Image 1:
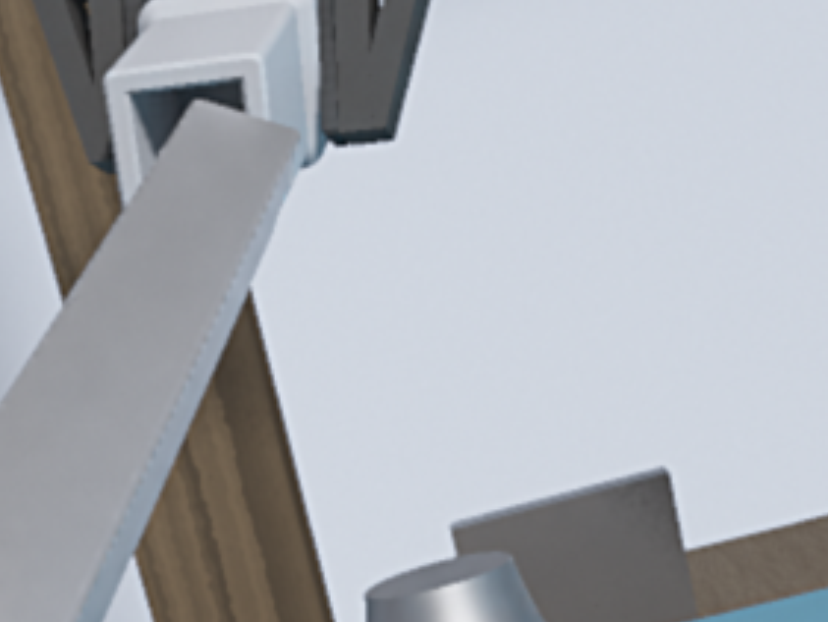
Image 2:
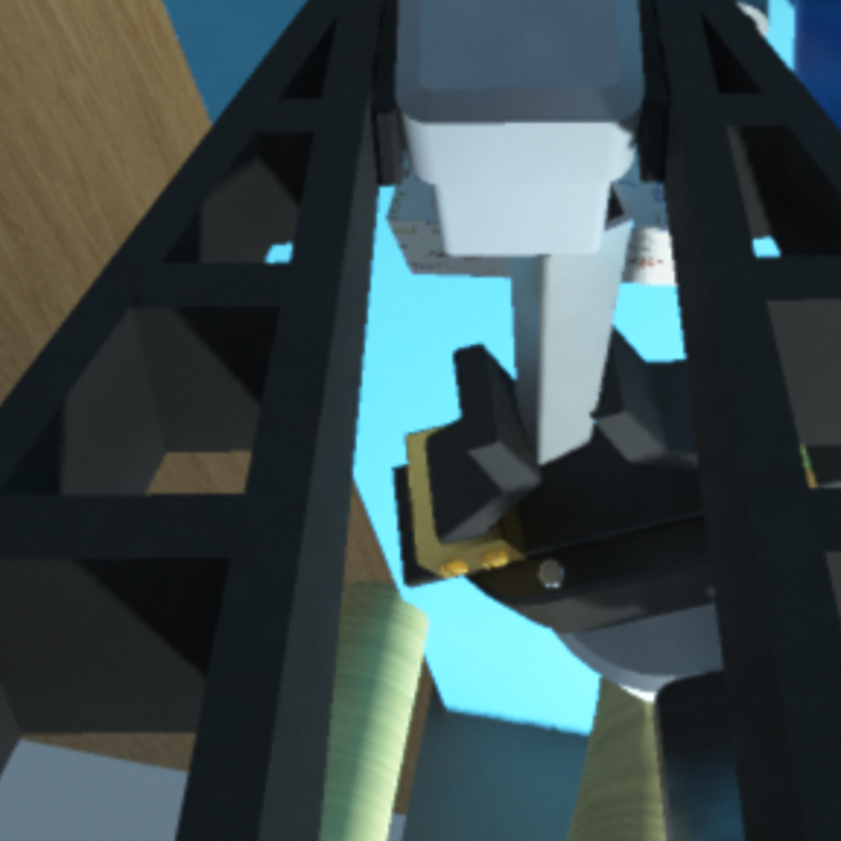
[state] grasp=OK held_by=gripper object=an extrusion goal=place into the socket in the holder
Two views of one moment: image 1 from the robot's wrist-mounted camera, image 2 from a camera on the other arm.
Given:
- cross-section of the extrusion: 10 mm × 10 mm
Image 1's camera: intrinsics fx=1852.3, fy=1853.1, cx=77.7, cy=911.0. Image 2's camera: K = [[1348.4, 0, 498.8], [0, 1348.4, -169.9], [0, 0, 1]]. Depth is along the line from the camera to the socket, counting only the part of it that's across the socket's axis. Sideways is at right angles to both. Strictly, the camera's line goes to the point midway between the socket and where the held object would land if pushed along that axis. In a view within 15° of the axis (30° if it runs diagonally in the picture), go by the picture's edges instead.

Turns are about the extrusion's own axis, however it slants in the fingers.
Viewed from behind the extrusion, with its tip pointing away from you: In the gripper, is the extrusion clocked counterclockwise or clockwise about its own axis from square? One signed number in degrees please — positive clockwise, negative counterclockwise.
13
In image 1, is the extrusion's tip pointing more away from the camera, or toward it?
away
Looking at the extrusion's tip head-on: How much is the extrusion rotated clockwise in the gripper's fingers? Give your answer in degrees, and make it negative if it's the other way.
-13
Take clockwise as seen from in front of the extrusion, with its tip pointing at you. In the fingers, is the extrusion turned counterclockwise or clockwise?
counterclockwise
